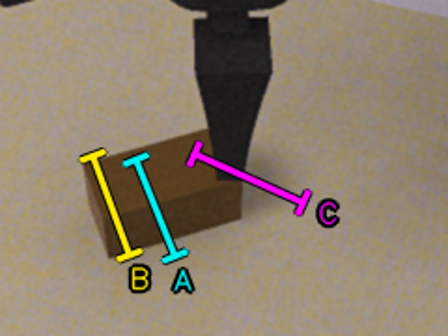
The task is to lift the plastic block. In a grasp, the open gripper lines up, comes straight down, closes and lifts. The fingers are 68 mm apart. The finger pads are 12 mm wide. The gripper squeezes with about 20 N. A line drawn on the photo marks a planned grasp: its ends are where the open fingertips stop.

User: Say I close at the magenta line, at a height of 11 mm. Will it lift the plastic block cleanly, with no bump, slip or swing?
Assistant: No
